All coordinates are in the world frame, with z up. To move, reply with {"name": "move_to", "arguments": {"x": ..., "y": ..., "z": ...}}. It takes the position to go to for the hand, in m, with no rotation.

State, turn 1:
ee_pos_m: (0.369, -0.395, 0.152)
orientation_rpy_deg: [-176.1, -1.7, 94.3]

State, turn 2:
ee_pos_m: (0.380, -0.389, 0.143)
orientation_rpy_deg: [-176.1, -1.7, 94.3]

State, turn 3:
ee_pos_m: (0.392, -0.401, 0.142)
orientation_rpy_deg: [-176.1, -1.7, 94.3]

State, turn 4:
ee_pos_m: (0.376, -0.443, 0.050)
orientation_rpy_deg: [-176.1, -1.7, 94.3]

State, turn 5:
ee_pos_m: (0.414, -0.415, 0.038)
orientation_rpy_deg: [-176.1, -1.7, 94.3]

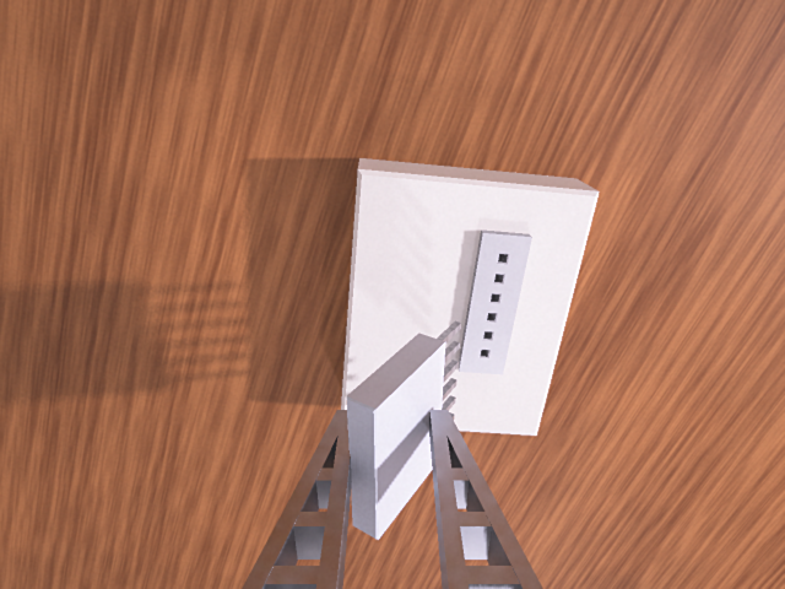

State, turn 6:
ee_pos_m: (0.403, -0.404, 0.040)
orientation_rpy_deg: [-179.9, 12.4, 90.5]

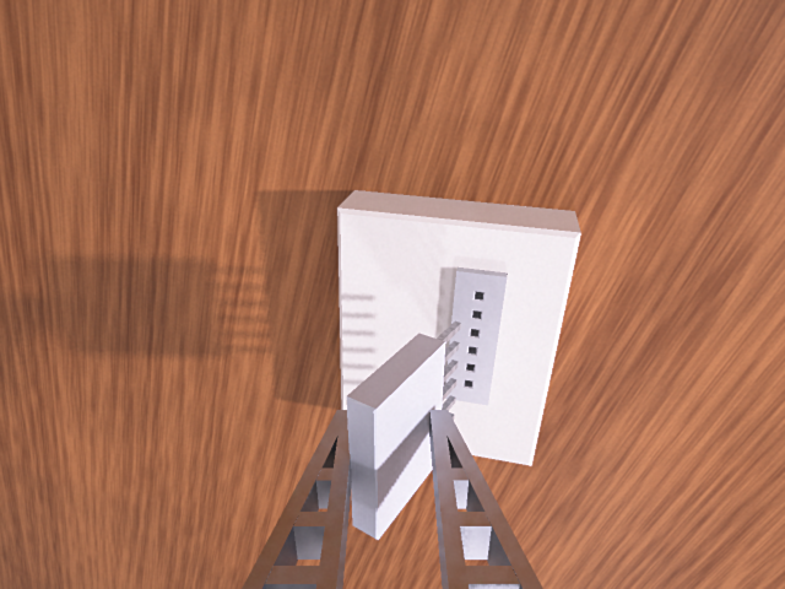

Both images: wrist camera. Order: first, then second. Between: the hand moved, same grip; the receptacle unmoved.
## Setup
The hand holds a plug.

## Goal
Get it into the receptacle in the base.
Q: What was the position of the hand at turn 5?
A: (0.414, -0.415, 0.038)
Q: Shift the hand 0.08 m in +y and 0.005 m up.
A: {"name": "move_to", "arguments": {"x": 0.403, "y": -0.324, "z": 0.045}}
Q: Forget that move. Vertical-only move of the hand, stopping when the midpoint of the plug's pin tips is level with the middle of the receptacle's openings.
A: {"name": "move_to", "arguments": {"x": 0.403, "y": -0.404, "z": 0.030}}
